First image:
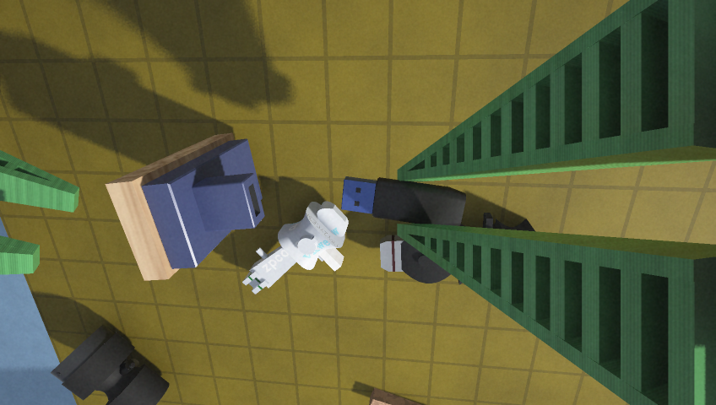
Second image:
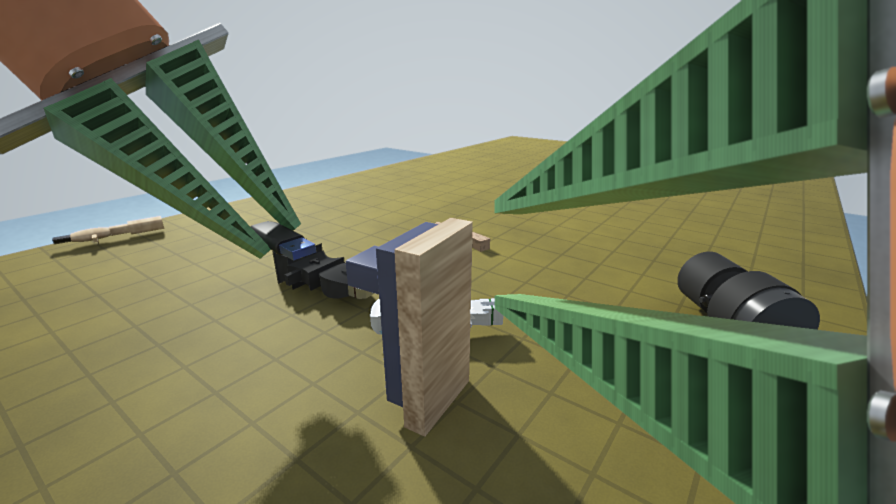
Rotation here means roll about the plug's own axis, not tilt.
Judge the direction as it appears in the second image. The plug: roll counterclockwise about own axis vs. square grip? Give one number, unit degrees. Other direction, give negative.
-21
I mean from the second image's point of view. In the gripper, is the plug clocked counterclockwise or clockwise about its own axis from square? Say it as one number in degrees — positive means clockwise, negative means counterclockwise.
21
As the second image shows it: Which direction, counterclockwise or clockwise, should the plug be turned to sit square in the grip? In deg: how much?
counterclockwise, 21 degrees
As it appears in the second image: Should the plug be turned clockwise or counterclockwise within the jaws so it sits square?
counterclockwise
